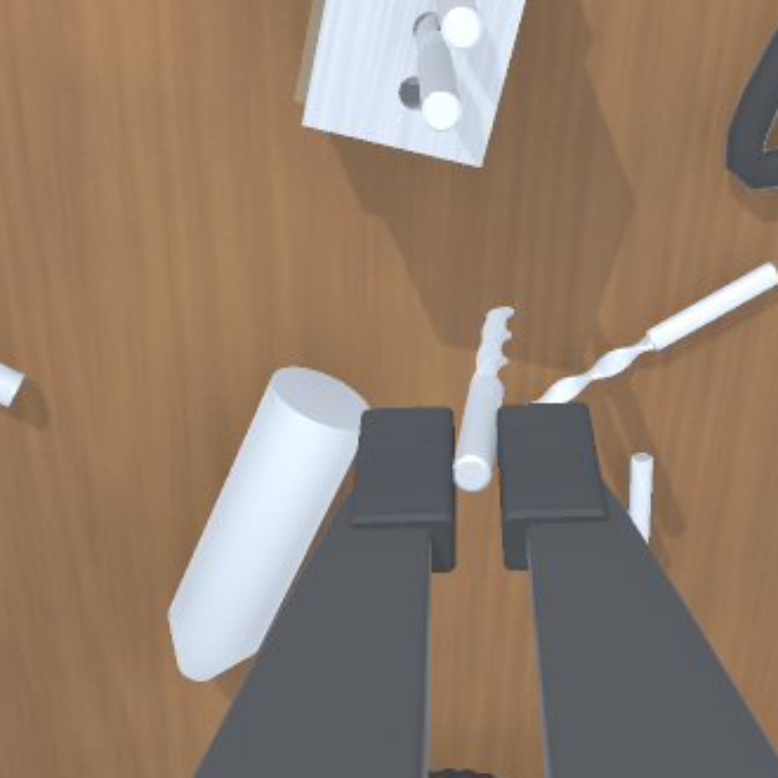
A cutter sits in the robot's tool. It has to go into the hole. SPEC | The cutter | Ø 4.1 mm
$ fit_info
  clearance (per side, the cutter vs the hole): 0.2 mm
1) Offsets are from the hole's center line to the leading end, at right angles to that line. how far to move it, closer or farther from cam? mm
closer, 31.3 mm
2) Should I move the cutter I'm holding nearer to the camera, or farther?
I should move it nearer.
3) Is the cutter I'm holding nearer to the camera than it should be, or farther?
It's farther than it should be.
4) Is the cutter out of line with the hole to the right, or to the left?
right
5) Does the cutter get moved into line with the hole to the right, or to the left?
left
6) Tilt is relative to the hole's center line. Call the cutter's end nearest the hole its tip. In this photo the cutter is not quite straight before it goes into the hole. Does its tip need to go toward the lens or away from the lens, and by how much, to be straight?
Toward the lens, 7°
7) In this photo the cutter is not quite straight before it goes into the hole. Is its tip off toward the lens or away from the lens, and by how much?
Away from the lens, 7°
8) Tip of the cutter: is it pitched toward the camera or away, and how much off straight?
Away, 7°
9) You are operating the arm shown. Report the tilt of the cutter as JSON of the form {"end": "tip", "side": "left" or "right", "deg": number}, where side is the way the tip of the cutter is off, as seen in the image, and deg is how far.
{"end": "tip", "side": "right", "deg": 7}
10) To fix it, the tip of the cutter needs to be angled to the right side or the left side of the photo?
It needs to be angled to the left side.
